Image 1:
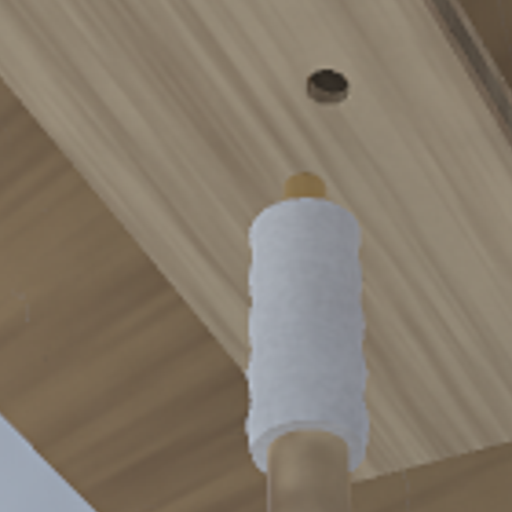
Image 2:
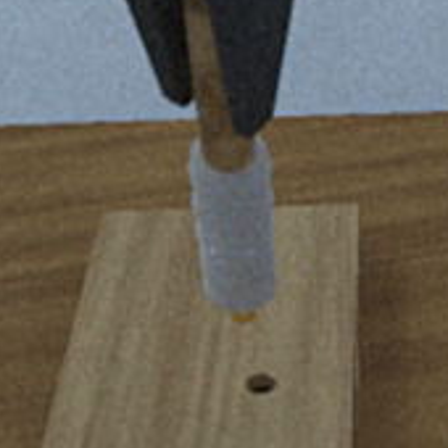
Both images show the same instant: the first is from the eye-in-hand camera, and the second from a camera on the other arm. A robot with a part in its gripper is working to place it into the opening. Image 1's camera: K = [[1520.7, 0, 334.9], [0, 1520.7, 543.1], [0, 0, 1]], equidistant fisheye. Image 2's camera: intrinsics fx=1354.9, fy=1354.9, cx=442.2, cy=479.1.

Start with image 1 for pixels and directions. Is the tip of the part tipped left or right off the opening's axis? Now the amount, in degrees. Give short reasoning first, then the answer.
Tip at (304,186)
30 mm back along its center line: (309,502)
If it were straight, that would be at (233,466)
The difference has a component of 83.0 px right
At about 14.71 px/mm, that's 83.0 / 14.71 = 5.6 mm
Its rear end leans asin(5.6 / 30) = 11° that way, so its tip points left
Answer: Left, 11°
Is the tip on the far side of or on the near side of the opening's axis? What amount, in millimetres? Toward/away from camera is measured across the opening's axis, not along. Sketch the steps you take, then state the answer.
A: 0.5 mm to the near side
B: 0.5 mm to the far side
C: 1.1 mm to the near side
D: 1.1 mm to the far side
Image 1: tip at (304,186), opening at (327,88)
Image 2: tip at (243,313), opening at (261,383)
Let g be the gap along the axis, d the offset away from image 1's camera, and s the offset to the right in image 1
s ≈ 0.2 mm
In image 1 it looks 8.2 mm out along the axis: 0.59 g + 0.81 d = 8.2
In image 2 it looks 8.7 mm out along the axis: 0.75 g - 0.4 d - 0.52 s = 8.7
Solving: g = 12.3 mm, d = 1.1 mm
Answer: D
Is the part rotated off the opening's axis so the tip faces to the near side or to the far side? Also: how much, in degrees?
Near side, 5°
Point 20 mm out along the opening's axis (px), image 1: (288,237)
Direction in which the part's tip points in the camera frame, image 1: [-0.02, -0.86, 0.51]
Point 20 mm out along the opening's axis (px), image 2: (241,256)
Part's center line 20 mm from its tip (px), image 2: (232,193)
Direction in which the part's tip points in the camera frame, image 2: [-0.06, 0.54, 0.84]
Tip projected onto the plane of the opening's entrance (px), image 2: (255,389)
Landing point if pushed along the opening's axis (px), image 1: (327,99)
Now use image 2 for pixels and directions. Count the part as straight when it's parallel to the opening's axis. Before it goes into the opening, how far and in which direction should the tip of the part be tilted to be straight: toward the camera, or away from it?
12° toward the camera
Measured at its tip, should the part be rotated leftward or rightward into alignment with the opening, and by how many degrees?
Rightward, 3°
